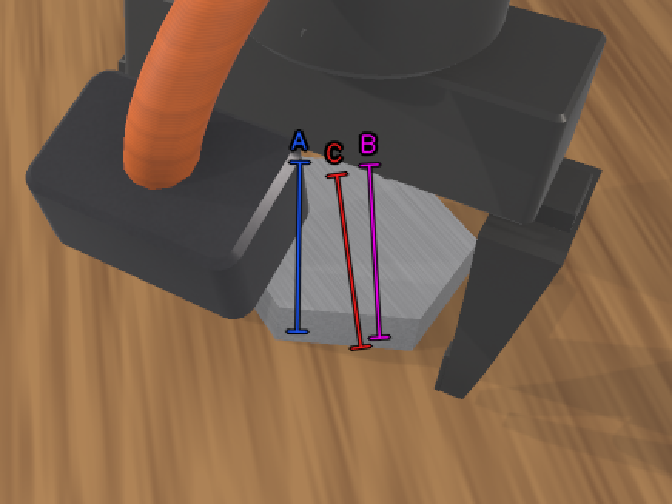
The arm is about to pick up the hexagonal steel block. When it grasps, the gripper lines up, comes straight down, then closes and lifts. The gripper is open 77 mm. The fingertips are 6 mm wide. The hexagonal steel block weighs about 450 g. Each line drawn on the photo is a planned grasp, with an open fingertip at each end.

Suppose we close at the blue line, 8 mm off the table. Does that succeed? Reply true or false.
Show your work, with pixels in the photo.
Open fingertips: (297, 331) and (299, 162)
Way in: clear.
The fingers overlap it by 6 mm from their tips.
Width at the pads: 68 mm
Once gripped, the pads press on it head-on.
Weight: about 450 g
Center of mass: (344, 247), 15 mm horizontally from the middle of where it's gripped
The pads can hold that.
Answer: true
